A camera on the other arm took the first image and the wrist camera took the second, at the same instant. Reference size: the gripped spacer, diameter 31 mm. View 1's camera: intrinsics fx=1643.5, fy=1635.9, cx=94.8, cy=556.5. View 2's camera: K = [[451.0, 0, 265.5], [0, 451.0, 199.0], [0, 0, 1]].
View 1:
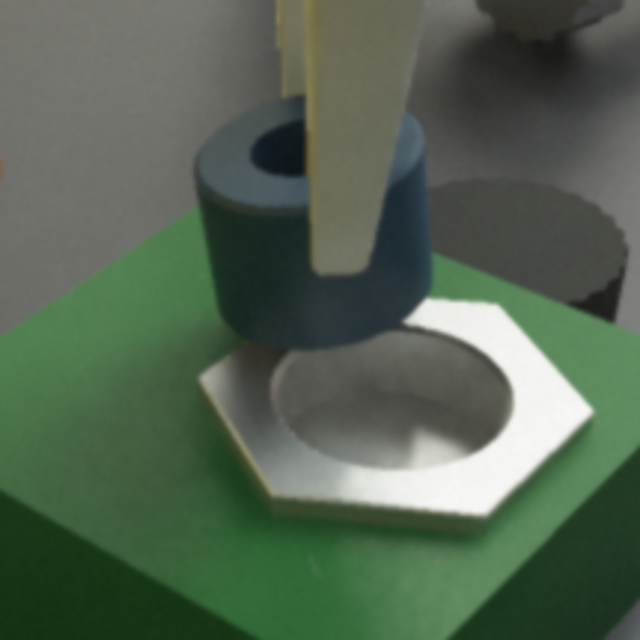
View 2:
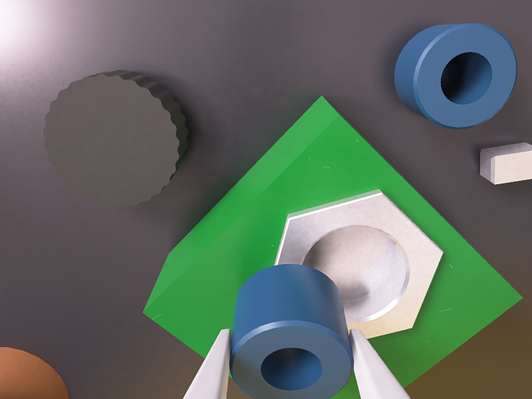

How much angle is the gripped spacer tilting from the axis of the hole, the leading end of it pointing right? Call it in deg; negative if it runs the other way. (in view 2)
3

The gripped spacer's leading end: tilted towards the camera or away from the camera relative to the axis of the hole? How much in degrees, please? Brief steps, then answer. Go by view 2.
Leading end at (288, 306)
20 mm back along its center line: (291, 362)
If it were straight, that would be at (292, 352)
The difference has a component of 9.5 px away from the camera
At about 3.3 px/mm, that's 9.5 / 3.3 = 2.9 mm
Its tail end leans asin(2.9 / 20) = 8° that way, so its leading end points towards the camera
Final answer: 8° towards

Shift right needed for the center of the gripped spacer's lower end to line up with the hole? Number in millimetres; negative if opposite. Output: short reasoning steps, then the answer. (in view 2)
Leading end at (288, 306), hole at (353, 276)
Gap along the axis ≈ 5.0 mm
Pushed straight in, it lands at (287, 297)
Its miss has a component of 68.9 px left
Scale that way ≈ 3.37 px/mm
Offset = 68.9 / 3.37 = 20.4 mm
Final answer: 20.4

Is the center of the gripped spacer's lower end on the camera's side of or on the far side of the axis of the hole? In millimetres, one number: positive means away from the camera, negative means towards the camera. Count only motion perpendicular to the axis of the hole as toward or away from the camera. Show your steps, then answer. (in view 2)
View 2: leading end at (288, 306), hole at (353, 276)
View 1: leading end at (323, 284), hole at (391, 392)
Let g be the gap along the axis, d the offset away from view 2's camera, and s the offset to the right in view 2
s ≈ -20.4 mm
In view 2 it looks 2.4 mm out along the axis: 0.52 g + 0.84 d + 0.12 s = 2.4
In view 1 it looks 14.6 mm out along the axis: 0.79 g - 0.26 d - 0.55 s = 14.6
Solving: g = 5.1 mm, d = 2.6 mm
Final answer: 2.6

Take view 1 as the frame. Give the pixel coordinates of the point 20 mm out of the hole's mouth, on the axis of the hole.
(403, 269)

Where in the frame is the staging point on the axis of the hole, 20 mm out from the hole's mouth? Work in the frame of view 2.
(368, 316)

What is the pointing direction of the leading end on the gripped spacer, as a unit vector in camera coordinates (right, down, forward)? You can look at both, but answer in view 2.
[0.01, -0.48, 0.88]

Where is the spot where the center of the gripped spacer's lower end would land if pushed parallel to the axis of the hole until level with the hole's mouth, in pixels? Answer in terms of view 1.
(322, 313)
